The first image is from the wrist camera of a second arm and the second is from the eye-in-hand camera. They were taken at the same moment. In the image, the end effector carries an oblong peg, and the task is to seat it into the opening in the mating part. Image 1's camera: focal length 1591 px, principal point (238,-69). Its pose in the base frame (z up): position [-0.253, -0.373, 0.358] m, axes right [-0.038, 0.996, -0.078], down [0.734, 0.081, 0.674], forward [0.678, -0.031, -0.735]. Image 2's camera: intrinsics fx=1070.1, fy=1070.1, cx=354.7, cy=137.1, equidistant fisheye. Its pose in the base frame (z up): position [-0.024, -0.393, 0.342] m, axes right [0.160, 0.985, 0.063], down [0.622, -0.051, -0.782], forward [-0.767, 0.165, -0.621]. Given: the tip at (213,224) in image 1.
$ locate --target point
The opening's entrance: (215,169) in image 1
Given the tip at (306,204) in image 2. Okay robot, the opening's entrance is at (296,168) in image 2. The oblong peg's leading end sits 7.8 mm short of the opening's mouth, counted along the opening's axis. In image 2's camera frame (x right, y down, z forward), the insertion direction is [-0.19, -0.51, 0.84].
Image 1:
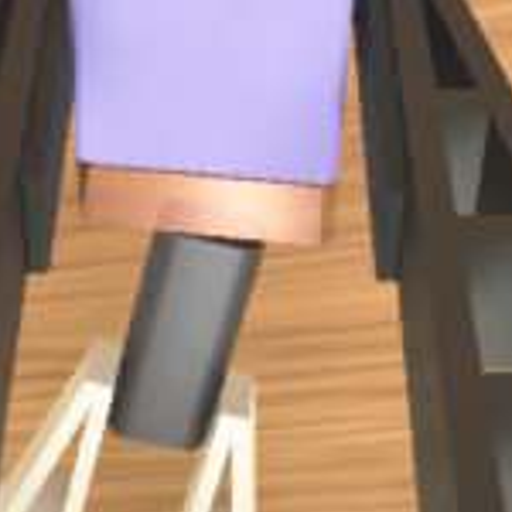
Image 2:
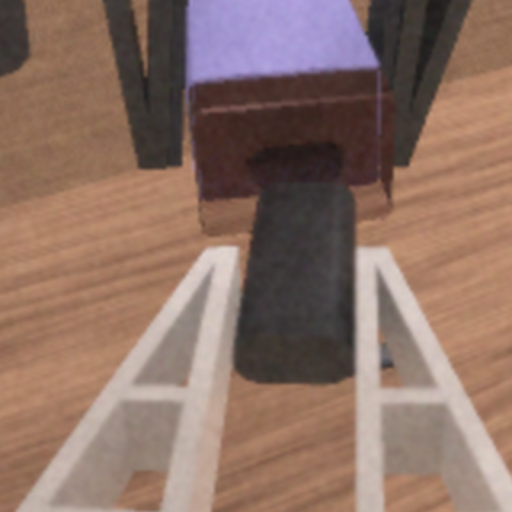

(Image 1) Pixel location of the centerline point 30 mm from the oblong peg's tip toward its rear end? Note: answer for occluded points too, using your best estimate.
(156,421)
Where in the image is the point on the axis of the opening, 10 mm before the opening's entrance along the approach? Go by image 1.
(213,239)
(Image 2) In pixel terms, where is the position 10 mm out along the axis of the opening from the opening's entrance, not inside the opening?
(309,214)
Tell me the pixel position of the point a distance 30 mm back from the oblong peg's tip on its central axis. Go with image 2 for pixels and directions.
(293,357)
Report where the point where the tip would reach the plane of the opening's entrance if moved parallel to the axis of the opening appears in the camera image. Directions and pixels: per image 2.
(296,168)
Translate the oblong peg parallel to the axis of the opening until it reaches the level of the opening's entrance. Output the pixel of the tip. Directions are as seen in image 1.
(215,169)
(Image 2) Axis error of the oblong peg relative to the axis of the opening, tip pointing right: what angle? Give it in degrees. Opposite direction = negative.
+10
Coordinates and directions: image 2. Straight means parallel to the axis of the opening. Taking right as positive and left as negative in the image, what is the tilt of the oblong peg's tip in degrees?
10°
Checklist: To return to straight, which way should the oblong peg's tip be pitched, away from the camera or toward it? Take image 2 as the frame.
The tip should be pitched 8° toward the camera.
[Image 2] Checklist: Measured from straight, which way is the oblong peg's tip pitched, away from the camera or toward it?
The tip is pitched 8° away from the camera.
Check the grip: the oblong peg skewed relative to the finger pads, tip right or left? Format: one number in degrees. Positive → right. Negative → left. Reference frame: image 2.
0
